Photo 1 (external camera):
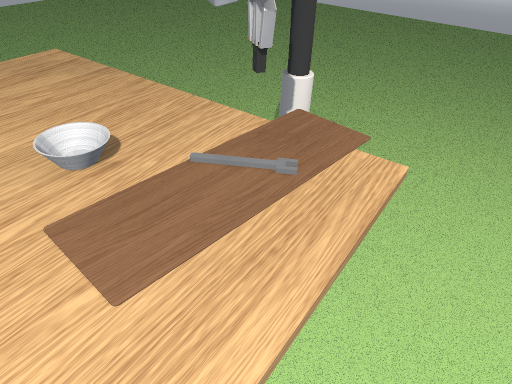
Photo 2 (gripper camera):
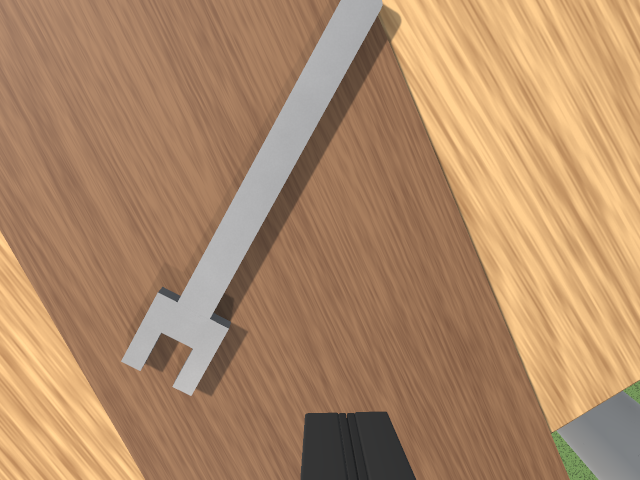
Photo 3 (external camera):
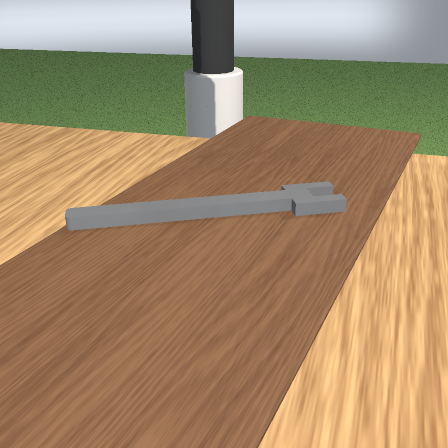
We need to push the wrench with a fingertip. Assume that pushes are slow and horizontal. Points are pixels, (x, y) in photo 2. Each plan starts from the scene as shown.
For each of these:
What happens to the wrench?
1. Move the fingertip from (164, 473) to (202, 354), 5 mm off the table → It slides along with almost no turn.
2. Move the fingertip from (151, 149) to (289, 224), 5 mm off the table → It slides, and turns clockwise by about 15° (seen from above).
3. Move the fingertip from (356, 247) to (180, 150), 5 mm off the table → It slides, and turns counterclockwise by about 30° (seen from above).
